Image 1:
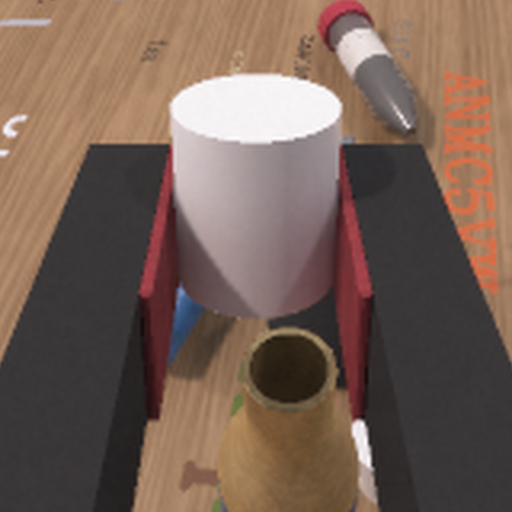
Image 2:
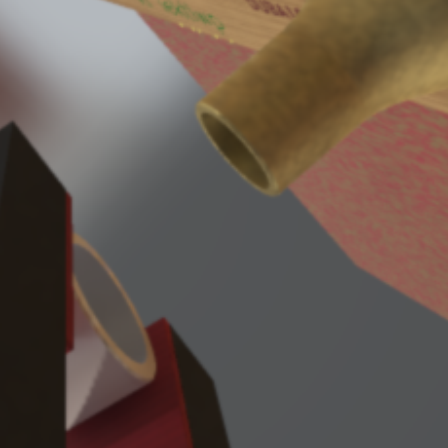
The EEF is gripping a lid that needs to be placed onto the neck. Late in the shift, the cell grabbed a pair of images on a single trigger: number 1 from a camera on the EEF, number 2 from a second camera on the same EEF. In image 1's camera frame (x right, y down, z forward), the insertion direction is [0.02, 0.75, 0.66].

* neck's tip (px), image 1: [288, 367]
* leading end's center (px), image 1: [256, 272]
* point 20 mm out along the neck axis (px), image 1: [289, 281]
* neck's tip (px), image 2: [234, 151]
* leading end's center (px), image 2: [108, 302]
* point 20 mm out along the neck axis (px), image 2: [98, 266]
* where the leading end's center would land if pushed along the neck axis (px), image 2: [253, 178]
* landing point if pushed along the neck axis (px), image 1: [259, 366]
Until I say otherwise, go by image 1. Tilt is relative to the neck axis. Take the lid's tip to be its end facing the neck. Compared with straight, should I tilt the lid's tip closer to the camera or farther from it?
Farther from the camera.
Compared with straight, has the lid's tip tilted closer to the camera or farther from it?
Closer to the camera.
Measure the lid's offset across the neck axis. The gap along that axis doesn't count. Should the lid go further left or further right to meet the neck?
right
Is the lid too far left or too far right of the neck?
left
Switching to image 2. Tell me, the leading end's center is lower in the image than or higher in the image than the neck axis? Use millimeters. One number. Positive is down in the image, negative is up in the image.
4
